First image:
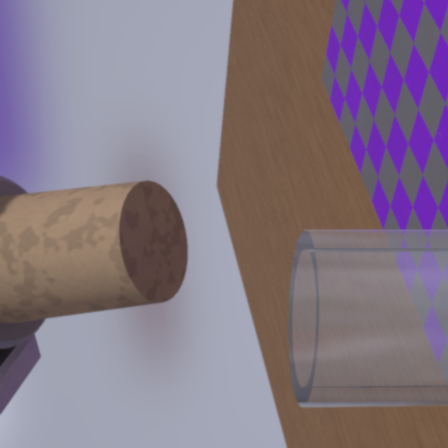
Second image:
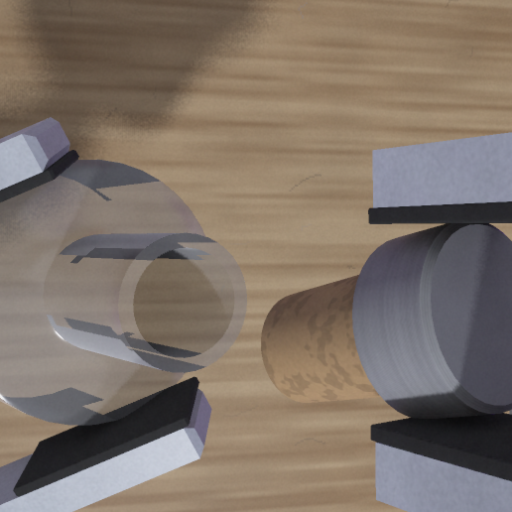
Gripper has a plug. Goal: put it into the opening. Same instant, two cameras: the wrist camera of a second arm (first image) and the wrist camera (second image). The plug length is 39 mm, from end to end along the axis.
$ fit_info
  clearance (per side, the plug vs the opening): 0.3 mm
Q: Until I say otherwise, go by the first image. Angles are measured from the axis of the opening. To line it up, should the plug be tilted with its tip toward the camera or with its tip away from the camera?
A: Tilt it 12° with its tip away from the camera.
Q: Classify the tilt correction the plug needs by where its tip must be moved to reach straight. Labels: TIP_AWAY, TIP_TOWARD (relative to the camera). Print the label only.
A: TIP_AWAY
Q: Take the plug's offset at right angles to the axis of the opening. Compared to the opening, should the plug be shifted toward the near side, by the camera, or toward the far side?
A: Toward the near side, 5.1 mm.
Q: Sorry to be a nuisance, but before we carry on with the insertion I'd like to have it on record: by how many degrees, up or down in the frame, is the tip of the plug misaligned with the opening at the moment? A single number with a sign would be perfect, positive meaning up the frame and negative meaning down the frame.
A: +6°
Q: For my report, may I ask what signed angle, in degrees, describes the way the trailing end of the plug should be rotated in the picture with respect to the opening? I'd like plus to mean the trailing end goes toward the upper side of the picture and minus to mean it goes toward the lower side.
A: +6°
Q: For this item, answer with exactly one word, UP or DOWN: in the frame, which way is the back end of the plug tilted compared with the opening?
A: DOWN
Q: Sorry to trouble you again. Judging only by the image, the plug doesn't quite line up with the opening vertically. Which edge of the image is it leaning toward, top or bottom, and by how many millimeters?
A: Top, 10.9 mm
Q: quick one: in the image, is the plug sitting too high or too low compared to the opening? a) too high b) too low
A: a
